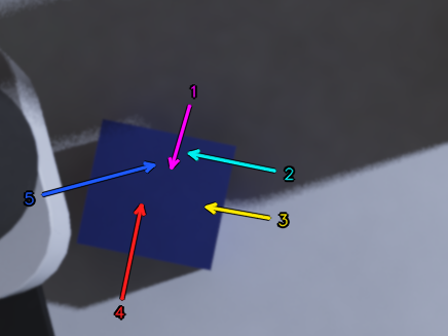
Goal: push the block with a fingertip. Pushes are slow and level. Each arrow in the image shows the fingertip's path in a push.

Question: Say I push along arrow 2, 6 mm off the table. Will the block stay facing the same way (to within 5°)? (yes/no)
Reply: no

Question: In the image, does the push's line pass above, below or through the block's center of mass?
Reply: Above it

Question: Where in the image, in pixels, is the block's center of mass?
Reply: [159, 198]

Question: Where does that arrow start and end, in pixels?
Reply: From [274, 170] to [189, 153]
